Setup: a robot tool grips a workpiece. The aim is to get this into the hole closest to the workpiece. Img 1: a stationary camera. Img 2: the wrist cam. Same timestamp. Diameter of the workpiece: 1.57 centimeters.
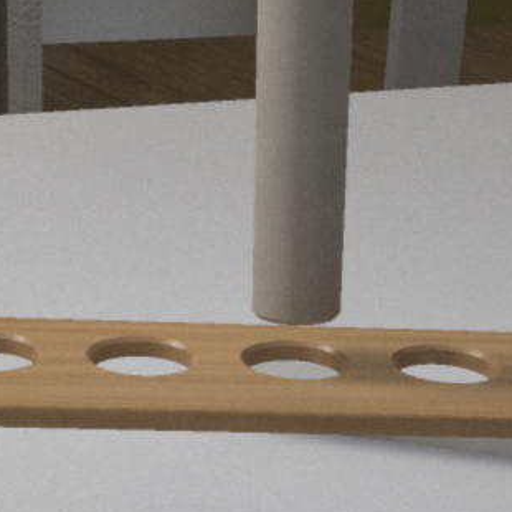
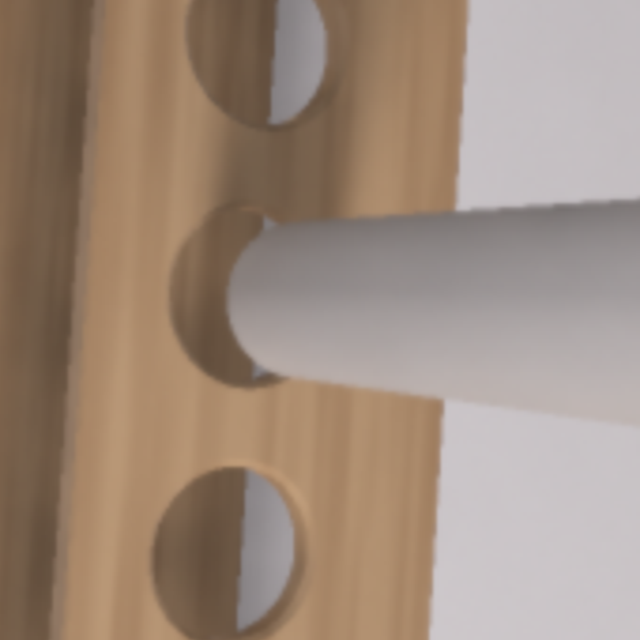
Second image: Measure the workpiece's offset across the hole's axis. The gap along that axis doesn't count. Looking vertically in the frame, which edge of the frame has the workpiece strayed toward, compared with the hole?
The bottom edge

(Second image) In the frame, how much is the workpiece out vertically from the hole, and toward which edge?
0.6 mm, toward the bottom edge

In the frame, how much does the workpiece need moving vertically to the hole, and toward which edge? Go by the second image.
0.6 mm, toward the top edge

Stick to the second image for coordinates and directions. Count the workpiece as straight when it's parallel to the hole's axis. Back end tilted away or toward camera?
toward

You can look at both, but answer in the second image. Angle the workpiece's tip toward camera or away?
toward

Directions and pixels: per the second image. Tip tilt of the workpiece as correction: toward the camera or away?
As correction, the tip should be tilted 5° toward the camera.
